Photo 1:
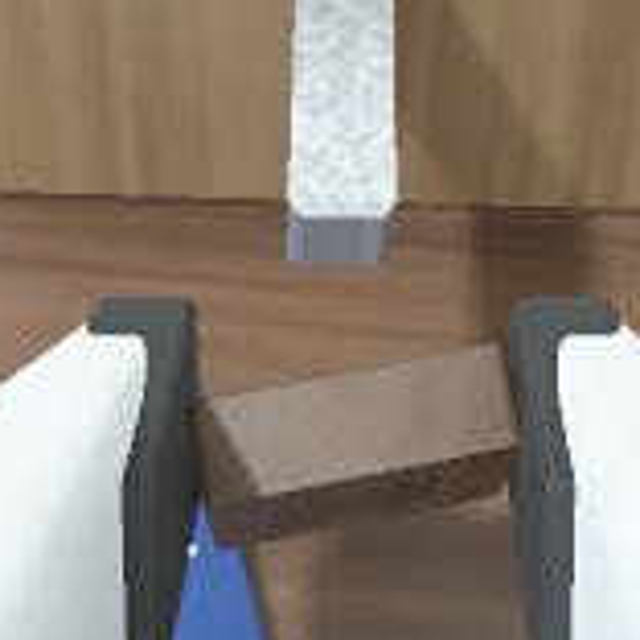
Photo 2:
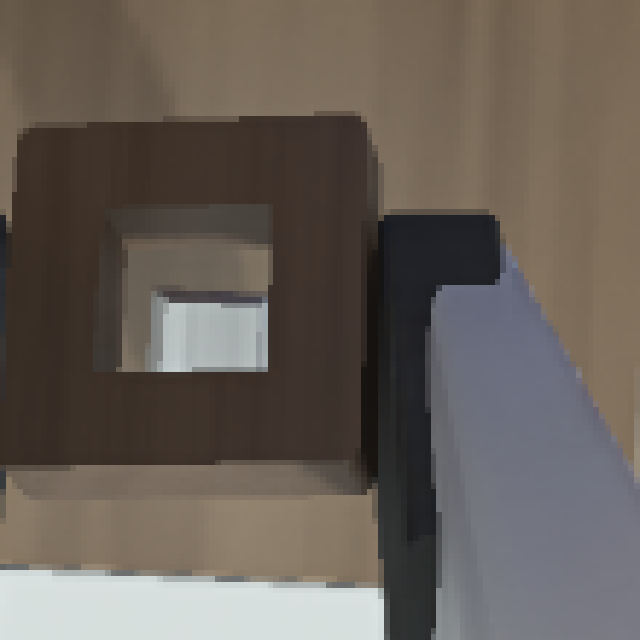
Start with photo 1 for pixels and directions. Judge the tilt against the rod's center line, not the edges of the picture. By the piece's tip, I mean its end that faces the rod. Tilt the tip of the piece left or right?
Right
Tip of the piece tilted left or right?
Left
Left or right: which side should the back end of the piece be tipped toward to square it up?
Left
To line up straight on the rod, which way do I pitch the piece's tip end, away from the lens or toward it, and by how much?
Away from the lens, 19°
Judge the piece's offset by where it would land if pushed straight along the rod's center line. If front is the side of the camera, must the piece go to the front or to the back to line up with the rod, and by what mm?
To the front, 1 mm.
